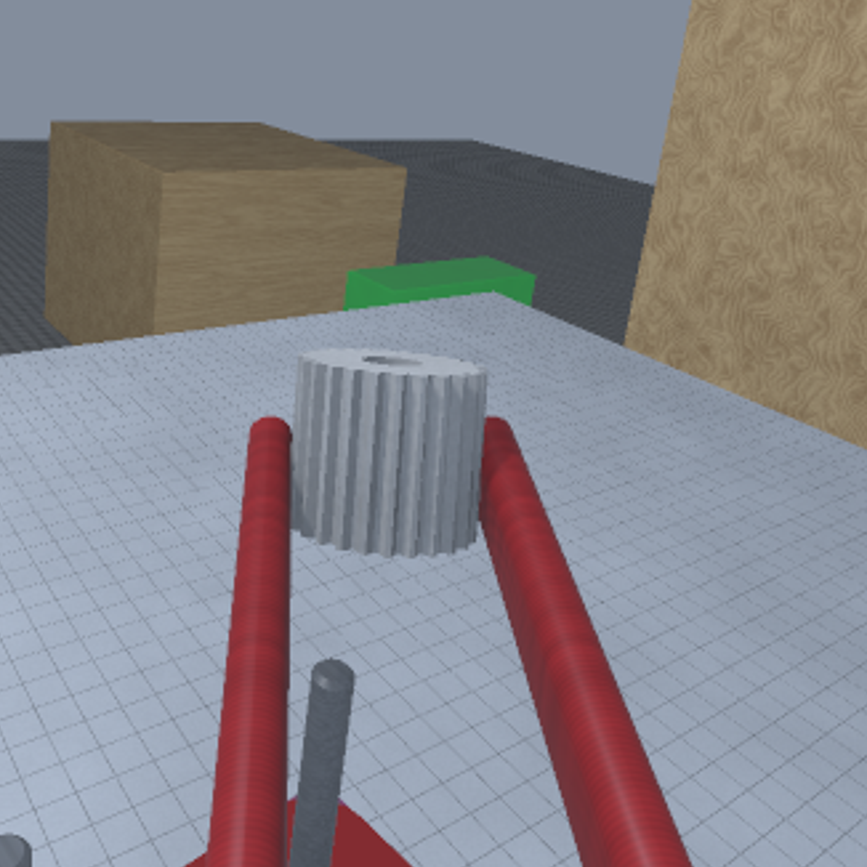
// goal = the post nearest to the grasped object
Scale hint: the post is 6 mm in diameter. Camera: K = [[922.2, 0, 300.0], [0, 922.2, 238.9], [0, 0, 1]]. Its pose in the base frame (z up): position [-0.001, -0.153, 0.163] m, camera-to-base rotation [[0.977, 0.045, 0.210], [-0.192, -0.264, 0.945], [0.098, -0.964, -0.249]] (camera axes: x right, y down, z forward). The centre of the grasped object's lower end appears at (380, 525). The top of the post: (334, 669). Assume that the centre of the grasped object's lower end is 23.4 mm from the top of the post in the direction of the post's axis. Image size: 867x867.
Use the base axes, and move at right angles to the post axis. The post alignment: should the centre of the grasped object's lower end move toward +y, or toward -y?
+y
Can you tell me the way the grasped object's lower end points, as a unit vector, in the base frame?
[-0.02, -0.25, -0.97]
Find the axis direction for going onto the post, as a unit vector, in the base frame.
[0.00, 0.00, -1.00]
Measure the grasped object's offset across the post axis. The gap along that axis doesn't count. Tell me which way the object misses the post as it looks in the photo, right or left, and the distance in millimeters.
Right, 3.6 millimeters
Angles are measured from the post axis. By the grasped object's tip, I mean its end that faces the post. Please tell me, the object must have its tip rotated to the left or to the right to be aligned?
To the left.
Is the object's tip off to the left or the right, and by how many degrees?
The right, 4°
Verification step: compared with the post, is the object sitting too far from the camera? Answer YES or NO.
NO
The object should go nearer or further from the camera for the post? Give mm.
Further, 0.9 mm.
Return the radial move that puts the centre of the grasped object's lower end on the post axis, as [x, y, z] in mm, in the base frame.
[-3.1, 2.0, 0.0]
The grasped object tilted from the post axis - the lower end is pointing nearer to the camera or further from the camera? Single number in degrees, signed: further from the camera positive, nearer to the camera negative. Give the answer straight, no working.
-14
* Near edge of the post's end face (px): (332, 680)
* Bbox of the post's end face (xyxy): [318, 658, 349, 681]
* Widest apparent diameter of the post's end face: 32 px
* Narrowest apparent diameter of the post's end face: 22 px
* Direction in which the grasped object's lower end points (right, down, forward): [-0.07, 1.00, 0.00]
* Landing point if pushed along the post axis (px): (360, 679)
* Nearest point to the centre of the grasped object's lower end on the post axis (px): (353, 517)
